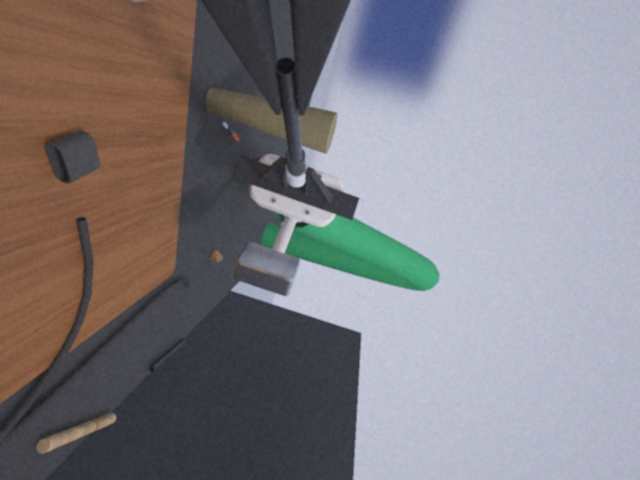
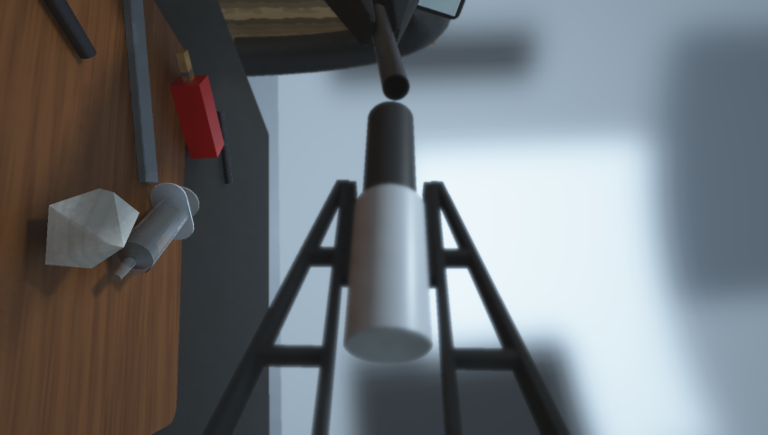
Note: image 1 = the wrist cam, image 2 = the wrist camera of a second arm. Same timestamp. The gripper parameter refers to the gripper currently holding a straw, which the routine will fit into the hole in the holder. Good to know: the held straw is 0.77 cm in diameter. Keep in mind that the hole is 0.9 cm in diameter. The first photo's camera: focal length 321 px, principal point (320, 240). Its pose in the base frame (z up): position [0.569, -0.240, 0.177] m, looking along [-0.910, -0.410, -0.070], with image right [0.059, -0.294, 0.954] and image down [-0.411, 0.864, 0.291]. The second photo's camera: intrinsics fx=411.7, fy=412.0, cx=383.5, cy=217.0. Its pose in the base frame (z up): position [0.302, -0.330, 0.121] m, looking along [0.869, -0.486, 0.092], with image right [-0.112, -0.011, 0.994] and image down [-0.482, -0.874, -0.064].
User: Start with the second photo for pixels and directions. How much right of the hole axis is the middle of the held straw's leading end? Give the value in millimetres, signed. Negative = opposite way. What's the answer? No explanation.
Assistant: 1

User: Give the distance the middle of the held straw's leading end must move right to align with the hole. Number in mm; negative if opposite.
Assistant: -1

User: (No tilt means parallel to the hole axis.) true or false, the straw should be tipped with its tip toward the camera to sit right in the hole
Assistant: false

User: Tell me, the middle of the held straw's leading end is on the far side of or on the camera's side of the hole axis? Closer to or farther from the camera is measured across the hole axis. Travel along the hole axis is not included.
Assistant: camera's side

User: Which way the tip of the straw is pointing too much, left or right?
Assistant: It points too much to the right.

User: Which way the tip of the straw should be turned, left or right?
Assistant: It should be turned to the left.
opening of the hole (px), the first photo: (295, 155)
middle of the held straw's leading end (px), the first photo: (295, 156)
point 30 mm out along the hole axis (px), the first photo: (295, 138)
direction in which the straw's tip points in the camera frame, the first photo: [-0.02, 0.21, 0.98]
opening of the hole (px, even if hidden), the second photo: (390, 119)
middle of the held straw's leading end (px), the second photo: (396, 87)
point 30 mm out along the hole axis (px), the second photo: (391, 60)
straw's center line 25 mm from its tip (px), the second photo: (387, 55)
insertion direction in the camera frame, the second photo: [-0.02, 0.77, -0.63]
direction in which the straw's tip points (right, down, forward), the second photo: [0.08, 0.66, -0.75]
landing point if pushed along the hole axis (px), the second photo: (396, 109)
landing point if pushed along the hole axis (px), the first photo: (296, 161)
